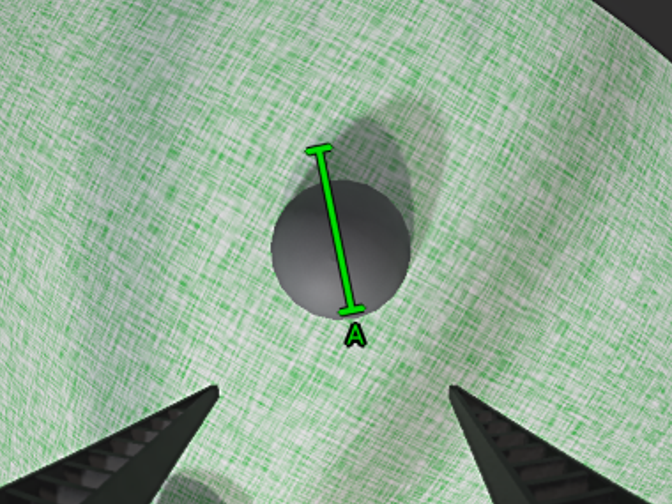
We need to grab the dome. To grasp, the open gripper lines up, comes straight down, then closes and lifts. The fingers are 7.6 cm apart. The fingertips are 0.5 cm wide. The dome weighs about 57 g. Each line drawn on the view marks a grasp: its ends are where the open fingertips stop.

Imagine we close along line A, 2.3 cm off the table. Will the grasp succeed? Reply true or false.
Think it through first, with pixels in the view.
Open fingertips: [318, 149] and [351, 310]
Way in: a finger hits the dome at [352, 310].
Answer: false
